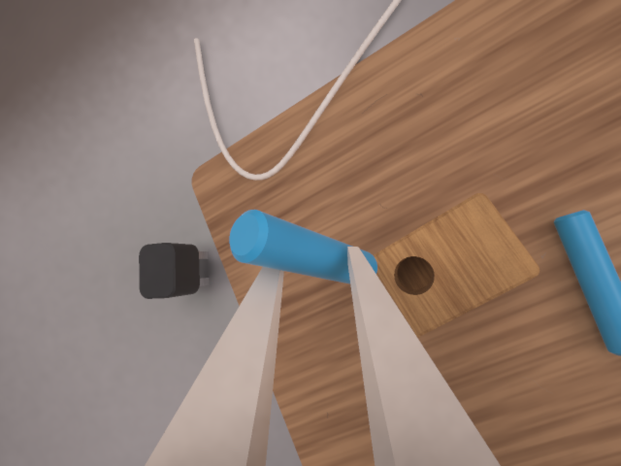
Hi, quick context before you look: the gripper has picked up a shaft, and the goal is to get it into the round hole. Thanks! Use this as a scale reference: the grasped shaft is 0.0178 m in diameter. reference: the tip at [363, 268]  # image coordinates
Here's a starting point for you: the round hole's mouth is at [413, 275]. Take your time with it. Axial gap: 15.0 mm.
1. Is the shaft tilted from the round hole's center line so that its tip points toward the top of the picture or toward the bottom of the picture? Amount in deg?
9° down
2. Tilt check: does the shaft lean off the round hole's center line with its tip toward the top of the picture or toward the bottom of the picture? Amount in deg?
9° down
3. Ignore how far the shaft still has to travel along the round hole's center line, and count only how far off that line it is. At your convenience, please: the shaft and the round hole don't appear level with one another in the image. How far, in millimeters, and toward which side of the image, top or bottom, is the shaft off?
Toward the top, 3.7 mm
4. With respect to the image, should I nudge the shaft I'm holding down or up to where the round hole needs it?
down
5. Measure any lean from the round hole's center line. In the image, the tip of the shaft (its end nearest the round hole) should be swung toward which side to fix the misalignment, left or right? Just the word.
left
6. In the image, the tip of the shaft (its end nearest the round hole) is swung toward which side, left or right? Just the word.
right
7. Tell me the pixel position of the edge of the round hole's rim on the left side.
[394, 275]
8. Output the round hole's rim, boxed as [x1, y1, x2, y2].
[394, 256, 434, 294]
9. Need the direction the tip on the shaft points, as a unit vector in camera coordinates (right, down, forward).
[0.60, 0.22, 0.77]
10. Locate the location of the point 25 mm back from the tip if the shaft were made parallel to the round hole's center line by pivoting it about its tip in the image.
[354, 270]
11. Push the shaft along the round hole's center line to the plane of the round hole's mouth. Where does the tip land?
[367, 268]
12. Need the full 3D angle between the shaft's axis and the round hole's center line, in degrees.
21
